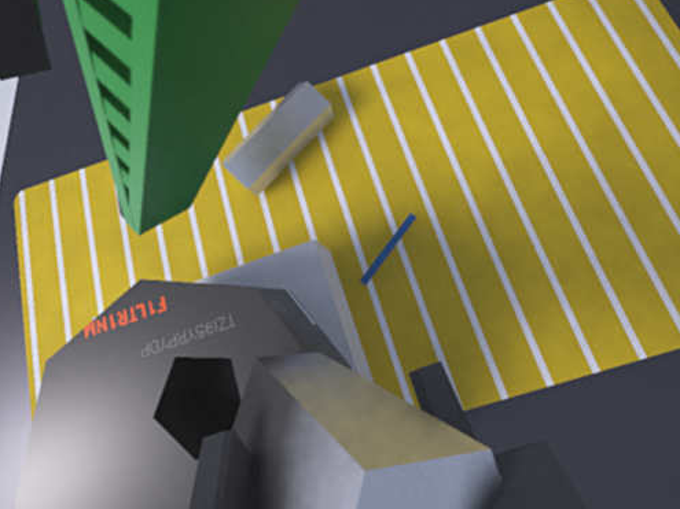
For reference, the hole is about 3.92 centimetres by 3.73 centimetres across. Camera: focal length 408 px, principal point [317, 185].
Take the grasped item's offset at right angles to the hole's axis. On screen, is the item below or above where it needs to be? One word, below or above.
above
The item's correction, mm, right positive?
-39 mm
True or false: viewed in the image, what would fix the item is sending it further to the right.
False
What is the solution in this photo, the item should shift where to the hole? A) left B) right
A
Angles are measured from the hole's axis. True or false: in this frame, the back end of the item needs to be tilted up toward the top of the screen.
True
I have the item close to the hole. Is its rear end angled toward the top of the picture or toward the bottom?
Bottom
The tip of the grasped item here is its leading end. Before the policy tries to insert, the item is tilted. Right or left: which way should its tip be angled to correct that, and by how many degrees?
Right, 28.4 degrees
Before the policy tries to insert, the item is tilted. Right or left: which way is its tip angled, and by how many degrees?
Left, 28.4 degrees
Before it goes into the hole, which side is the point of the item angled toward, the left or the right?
It's angled toward the left.
